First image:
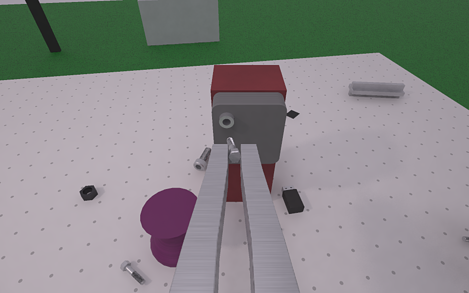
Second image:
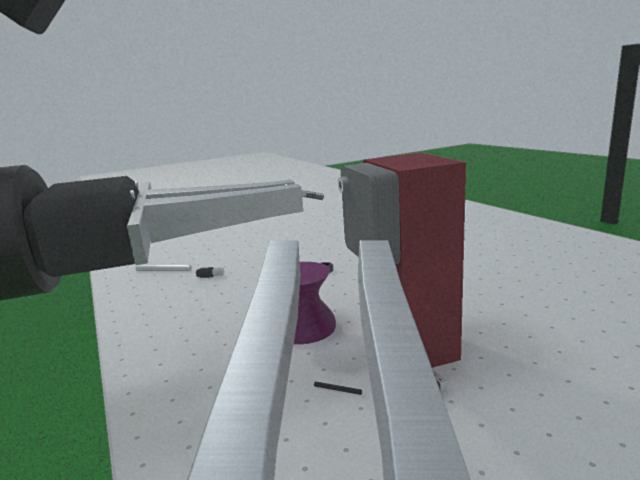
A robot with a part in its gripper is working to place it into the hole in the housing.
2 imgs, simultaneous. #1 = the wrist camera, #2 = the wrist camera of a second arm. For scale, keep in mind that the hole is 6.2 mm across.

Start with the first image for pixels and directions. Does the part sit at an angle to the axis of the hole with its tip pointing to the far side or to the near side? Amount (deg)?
far side, 19 degrees

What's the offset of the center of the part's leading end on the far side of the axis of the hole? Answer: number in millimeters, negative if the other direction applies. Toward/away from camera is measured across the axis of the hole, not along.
5.8

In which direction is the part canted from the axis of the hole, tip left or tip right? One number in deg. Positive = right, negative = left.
-7

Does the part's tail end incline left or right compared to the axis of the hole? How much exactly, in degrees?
right, 7 degrees

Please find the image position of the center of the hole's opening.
(226, 122)

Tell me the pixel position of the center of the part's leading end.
(229, 140)

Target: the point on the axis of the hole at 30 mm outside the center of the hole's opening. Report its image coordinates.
(225, 148)

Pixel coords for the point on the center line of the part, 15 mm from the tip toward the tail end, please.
(232, 148)

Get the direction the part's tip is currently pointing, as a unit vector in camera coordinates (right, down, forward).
[-0.13, -0.40, 0.91]

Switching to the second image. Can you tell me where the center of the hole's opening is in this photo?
(340, 185)

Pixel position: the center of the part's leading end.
(322, 196)

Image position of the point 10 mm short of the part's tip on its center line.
(309, 194)

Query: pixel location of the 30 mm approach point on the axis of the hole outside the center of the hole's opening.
(299, 190)

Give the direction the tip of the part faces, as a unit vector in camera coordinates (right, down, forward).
[0.87, 0.10, 0.47]

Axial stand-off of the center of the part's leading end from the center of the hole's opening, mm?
14.3 mm

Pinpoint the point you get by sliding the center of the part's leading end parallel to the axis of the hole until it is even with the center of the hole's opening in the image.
(342, 194)

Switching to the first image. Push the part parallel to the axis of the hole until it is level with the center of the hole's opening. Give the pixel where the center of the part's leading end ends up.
(230, 128)
